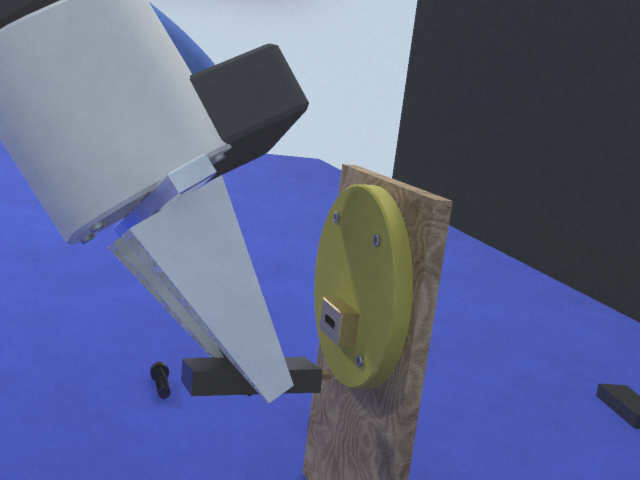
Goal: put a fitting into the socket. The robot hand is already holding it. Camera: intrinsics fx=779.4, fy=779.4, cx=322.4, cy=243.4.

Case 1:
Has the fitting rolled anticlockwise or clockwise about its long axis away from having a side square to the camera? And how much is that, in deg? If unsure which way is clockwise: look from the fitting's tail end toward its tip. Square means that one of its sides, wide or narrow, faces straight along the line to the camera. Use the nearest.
clockwise, 15 deg
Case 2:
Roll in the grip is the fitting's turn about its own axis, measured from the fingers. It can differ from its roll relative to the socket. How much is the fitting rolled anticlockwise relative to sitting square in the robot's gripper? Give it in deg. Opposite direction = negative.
-11
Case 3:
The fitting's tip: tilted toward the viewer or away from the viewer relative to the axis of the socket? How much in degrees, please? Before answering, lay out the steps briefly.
Tip at x=327, y=373
30 mm back along its center line: x=240, y=375
If it were straight, that would be at x=240, y=375
The difference has a component of 0.0 px toward the viewer
At about 0.83 px/mm, that's 0.0 / 0.83 = 0.0 mm
Its tail end leans asin(0.0 / 30) = 0° that way
So: 0 deg
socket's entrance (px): x=329, y=321
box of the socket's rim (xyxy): [324, 314, 334, 328]
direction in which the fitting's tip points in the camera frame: [0.93, 0.04, 0.36]
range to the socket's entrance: 26.4 cm
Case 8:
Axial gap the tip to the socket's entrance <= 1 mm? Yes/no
yes
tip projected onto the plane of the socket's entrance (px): x=327, y=373
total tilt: 0 deg
